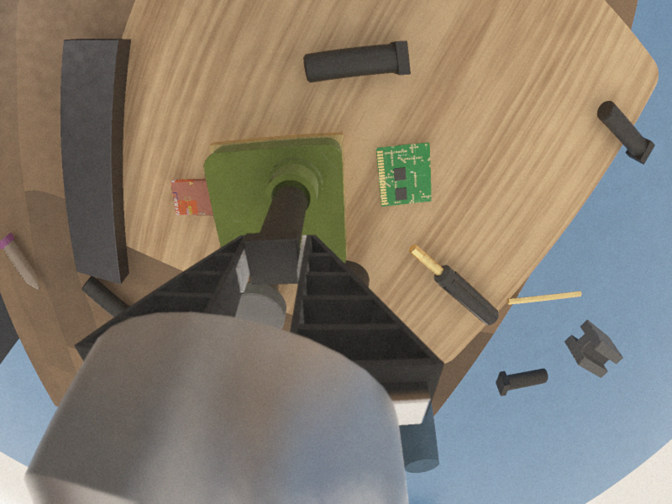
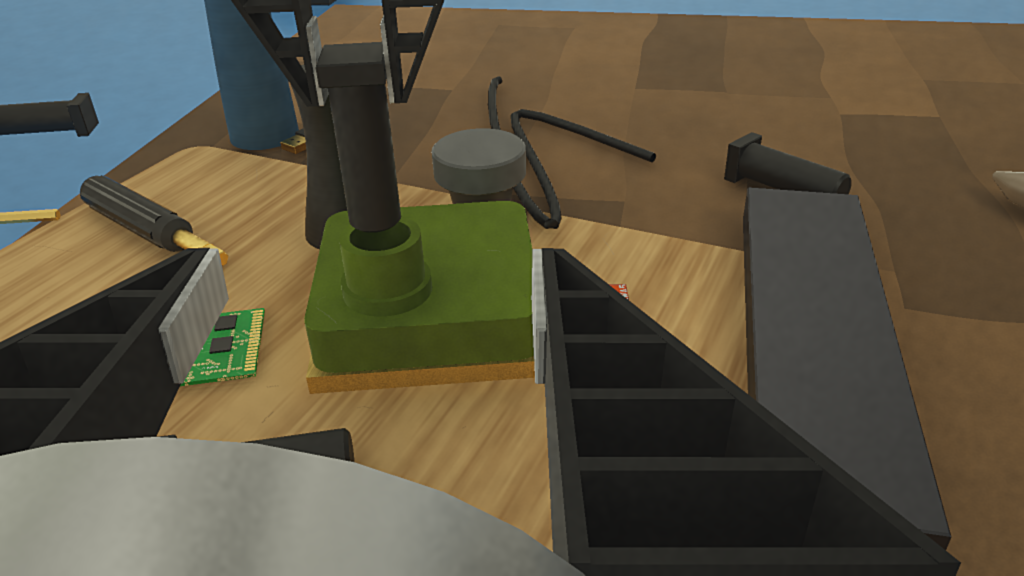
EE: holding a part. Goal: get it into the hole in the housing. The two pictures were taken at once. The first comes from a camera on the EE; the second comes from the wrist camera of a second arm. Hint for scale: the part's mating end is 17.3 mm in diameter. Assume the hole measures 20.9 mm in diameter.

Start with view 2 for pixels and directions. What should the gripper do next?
It's lined up and straight, so guide it straight in.
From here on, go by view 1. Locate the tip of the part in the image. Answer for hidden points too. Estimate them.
[290, 201]
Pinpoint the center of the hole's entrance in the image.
[290, 198]
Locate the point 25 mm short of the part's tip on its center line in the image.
[283, 223]
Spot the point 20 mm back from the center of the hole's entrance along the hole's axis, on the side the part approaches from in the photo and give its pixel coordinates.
[285, 215]
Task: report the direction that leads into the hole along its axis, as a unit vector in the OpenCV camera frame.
[0.00, -0.52, 0.85]
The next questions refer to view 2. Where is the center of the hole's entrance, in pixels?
[380, 234]
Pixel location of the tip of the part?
[375, 221]
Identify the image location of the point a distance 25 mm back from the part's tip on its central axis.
[366, 152]
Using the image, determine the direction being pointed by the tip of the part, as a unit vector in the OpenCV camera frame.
[0.03, 0.83, 0.56]
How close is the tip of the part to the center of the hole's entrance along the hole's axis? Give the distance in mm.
6.1 mm
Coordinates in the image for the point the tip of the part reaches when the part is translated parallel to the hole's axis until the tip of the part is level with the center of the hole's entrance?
[378, 237]
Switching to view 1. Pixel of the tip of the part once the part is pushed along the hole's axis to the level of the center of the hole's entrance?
[291, 196]
